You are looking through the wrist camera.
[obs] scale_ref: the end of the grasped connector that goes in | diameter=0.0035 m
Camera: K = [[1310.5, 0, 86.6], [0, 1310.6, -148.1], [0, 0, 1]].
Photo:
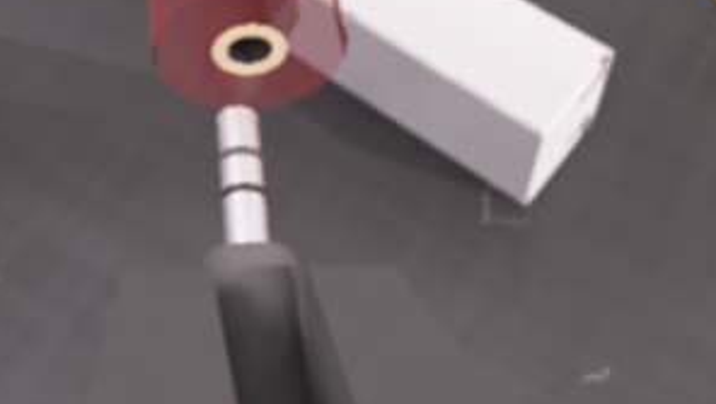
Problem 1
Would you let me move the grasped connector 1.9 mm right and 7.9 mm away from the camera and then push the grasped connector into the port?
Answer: Not yet. That move goes the wrong way. Tilt the grasped connector's tail end 8.8° toward the camera, pivoting on its leading end. Move the grasped connector 1.9 mm right and 7.9 mm toward the camera. Then slide it straight in.
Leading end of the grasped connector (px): (236, 112)
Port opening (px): (249, 49)
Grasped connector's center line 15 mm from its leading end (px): (249, 270)
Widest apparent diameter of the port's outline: 48 px
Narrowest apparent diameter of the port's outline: 31 px
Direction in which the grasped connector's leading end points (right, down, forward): [0.00, -0.77, 0.63]
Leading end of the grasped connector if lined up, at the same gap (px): (250, 55)
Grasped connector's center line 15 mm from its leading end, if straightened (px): (252, 257)
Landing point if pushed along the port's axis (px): (235, 106)
